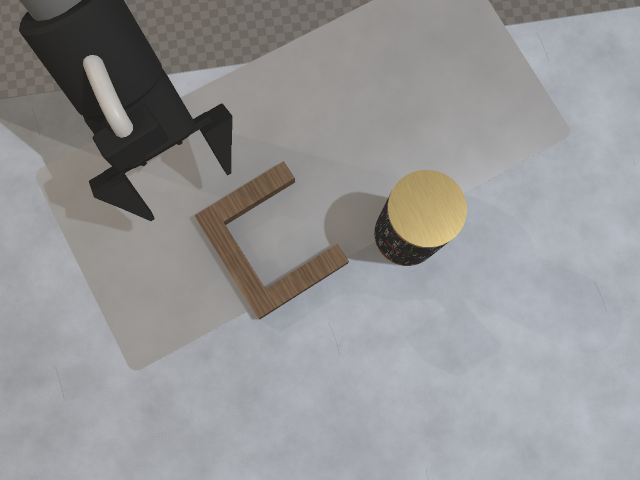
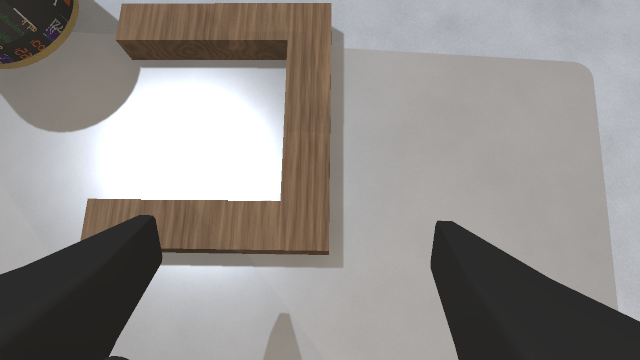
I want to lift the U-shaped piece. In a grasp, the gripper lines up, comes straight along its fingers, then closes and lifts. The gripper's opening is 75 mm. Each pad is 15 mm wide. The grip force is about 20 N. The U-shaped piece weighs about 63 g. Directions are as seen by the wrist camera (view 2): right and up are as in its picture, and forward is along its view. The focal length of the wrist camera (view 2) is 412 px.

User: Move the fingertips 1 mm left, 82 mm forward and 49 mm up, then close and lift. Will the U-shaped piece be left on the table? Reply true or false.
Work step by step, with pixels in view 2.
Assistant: Open fingertips: [225, 110] and [383, 112]
Their height above the table: 10 mm
Way in: clear.
The fingers overlap it by 16 mm from their tips.
Width at the pads: 20 mm
Once gripped, the pads press on it head-on.
Weight: about 63 g
Center of mass: [244, 123]
The pads can hold that.
Answer: false

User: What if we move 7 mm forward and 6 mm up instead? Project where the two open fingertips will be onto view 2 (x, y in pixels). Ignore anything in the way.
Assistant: [168, 213] and [426, 218]

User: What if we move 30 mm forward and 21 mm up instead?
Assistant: [192, 165] and [409, 168]

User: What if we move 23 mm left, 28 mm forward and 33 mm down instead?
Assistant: [124, 323] and [343, 328]

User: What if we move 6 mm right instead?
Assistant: [180, 238] and [454, 243]
